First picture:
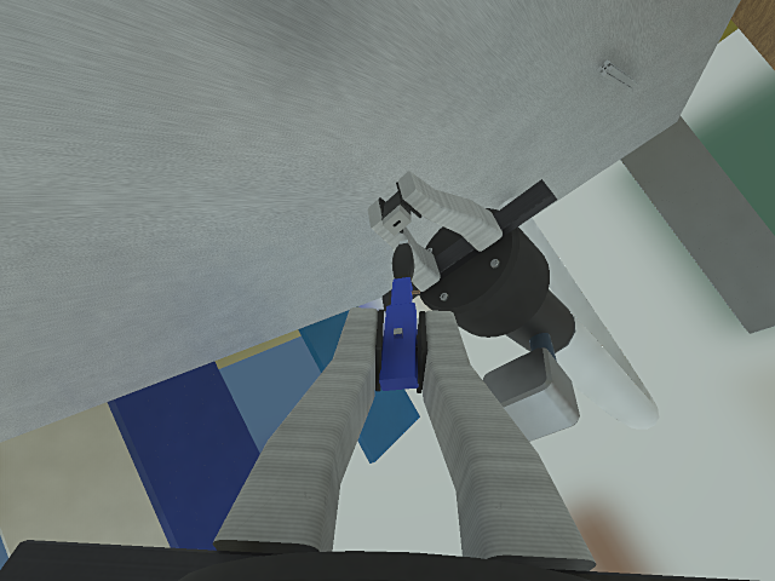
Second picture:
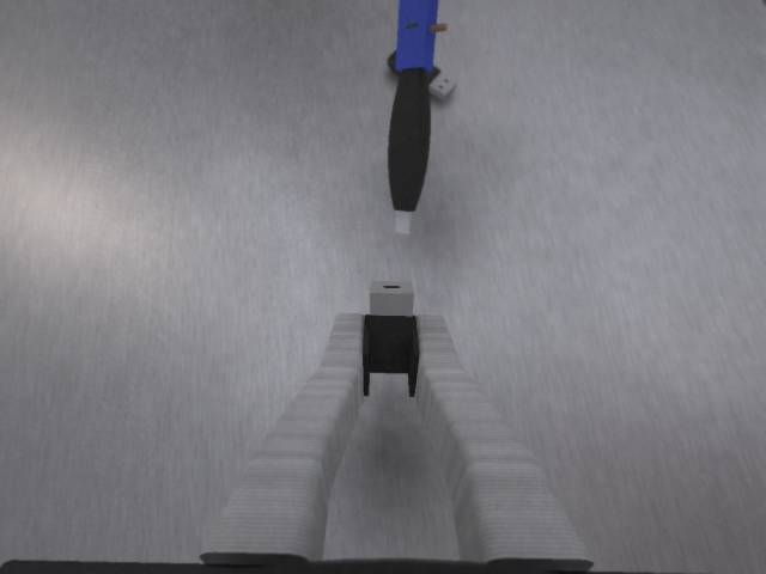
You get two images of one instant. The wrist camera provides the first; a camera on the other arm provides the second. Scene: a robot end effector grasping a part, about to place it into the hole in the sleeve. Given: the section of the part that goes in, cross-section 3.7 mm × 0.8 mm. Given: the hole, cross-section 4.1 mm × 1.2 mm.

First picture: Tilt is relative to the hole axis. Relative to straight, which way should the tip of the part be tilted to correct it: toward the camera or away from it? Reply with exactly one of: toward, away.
toward

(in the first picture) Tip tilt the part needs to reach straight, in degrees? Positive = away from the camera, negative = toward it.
-4.0°

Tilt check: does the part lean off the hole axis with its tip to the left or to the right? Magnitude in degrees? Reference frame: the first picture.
1.4 degrees right

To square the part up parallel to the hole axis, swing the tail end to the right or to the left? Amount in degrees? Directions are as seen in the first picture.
1.4 degrees right

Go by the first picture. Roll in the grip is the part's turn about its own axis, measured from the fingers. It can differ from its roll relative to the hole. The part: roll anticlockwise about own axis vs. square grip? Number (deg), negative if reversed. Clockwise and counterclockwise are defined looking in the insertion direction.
+13.3

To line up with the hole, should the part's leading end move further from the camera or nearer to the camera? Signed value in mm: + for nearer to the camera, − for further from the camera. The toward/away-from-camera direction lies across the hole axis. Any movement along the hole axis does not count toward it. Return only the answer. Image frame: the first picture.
+1

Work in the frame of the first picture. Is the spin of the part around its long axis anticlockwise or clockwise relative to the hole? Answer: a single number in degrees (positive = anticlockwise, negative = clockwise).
-31.7

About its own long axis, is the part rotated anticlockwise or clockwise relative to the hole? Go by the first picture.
clockwise

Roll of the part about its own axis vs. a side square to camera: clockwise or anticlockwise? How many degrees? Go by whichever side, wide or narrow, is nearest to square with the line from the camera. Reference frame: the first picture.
Unclear from this view: probably between 6.0 degrees clockwise and 33.0 degrees anticlockwise. A closer look or another angle would help.
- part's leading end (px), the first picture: [404, 241]
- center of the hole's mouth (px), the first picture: [396, 223]
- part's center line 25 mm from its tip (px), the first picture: [403, 272]
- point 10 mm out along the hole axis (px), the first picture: [396, 234]
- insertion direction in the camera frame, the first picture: [0.04, -0.62, 0.78]
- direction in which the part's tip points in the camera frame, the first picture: [0.07, -0.57, 0.82]
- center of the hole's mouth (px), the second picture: [391, 286]
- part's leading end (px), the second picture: [402, 232]
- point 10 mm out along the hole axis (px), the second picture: [393, 248]
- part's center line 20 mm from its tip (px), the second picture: [409, 138]
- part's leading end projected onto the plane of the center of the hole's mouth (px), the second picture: [400, 291]
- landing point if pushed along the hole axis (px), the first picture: [403, 224]
